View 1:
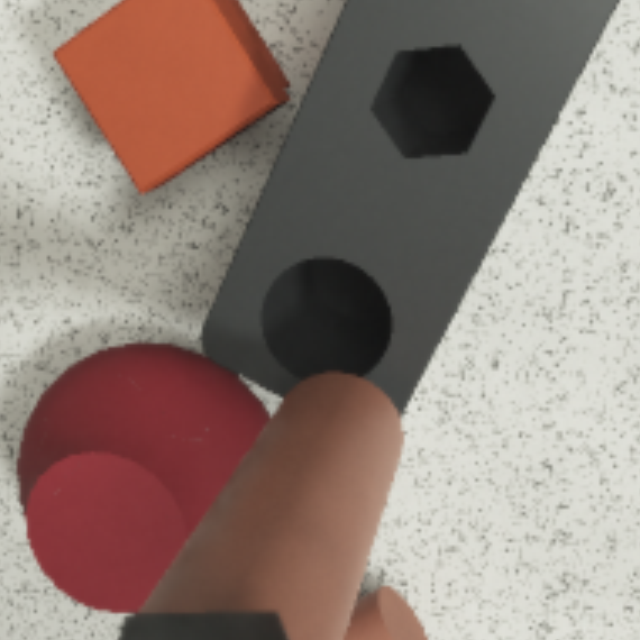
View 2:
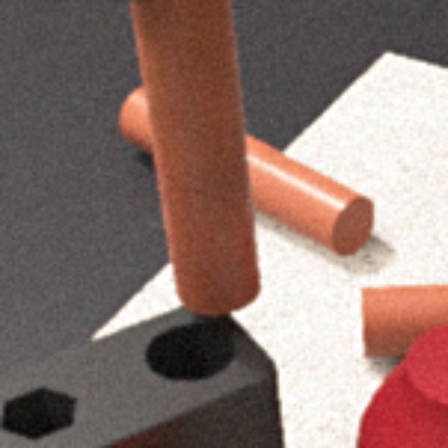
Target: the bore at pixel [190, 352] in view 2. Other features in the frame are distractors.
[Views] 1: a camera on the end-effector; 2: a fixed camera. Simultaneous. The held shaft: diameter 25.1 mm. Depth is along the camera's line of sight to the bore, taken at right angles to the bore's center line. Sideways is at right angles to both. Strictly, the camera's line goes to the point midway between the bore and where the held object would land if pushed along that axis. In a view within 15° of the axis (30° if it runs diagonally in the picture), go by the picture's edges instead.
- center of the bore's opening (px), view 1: [325, 322]
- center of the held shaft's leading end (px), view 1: [338, 434]
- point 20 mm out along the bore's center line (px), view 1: [306, 350]
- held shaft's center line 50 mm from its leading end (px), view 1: [283, 548]
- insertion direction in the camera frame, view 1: [0.28, -0.23, 0.93]
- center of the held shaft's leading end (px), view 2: [219, 288]
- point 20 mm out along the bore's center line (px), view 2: [182, 297]
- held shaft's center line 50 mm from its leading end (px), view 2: [199, 143]
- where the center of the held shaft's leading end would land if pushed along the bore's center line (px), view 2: [221, 310]
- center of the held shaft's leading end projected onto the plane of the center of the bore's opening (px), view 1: [345, 420]
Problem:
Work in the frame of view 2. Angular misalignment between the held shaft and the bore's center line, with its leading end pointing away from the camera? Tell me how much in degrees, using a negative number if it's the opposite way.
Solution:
0
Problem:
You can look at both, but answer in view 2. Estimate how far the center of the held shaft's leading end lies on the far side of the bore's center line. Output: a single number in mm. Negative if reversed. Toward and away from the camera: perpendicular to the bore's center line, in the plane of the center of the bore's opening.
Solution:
17.5
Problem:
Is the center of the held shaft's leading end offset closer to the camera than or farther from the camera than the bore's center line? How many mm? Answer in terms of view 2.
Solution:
farther, 17.5 mm
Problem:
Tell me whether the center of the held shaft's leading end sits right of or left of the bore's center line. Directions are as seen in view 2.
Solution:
right
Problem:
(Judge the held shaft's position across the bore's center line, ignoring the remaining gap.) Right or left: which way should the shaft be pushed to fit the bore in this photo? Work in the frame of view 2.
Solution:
It should be pushed to the left.
